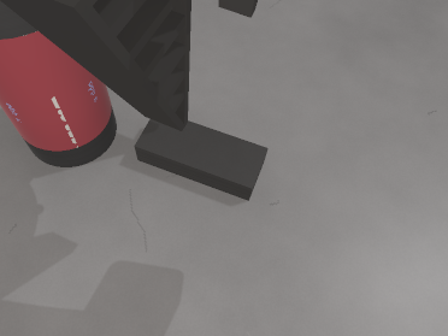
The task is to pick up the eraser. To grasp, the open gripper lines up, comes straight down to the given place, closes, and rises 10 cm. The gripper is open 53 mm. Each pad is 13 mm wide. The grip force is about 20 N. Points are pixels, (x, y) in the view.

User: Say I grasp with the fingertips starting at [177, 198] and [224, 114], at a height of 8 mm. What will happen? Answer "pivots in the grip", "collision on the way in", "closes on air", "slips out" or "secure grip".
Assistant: secure grip
